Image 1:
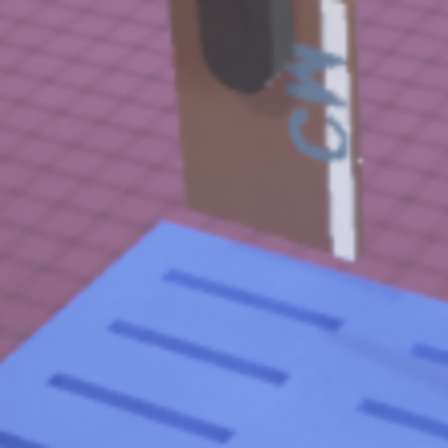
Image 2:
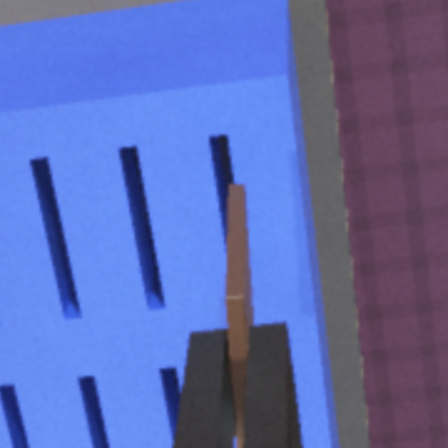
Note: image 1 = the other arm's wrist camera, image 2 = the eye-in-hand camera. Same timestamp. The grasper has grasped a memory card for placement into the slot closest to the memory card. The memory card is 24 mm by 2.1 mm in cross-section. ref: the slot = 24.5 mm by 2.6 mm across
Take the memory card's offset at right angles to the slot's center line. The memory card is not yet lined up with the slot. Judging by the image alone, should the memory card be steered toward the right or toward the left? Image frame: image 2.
Toward the left

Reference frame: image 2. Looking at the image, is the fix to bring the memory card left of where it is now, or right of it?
The fix is to bring it left.

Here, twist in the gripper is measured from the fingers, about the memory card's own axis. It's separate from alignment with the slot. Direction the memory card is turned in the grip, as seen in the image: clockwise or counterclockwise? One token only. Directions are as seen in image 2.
clockwise

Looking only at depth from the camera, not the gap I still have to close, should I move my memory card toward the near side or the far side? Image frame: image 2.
Toward the near side.

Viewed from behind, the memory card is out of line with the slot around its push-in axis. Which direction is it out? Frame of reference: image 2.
Clockwise
